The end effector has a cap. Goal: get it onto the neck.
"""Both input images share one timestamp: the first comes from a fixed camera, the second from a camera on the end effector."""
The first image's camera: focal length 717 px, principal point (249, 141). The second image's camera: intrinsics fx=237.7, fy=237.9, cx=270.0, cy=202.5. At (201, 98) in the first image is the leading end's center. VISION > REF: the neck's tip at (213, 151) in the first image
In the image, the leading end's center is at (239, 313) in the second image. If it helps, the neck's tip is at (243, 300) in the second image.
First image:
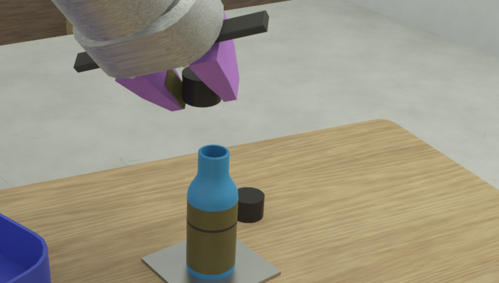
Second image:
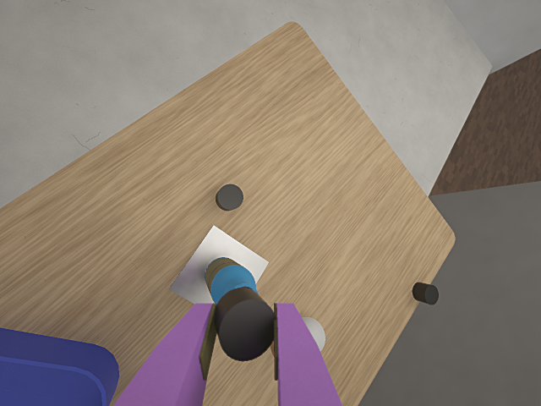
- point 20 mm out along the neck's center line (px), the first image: (214, 123)
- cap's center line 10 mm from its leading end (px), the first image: (202, 84)
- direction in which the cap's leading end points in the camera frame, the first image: [-0.04, 0.87, 0.50]
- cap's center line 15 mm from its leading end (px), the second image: (247, 326)
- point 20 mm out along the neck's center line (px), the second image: (252, 310)
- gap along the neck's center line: 34 mm
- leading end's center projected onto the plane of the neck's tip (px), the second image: (227, 295)
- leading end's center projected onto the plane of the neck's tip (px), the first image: (201, 146)

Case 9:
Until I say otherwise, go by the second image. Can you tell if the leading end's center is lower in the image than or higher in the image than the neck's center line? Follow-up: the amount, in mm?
higher, 4 mm

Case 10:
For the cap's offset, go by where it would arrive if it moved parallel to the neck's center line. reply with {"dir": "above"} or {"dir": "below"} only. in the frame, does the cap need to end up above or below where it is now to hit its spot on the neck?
{"dir": "below"}
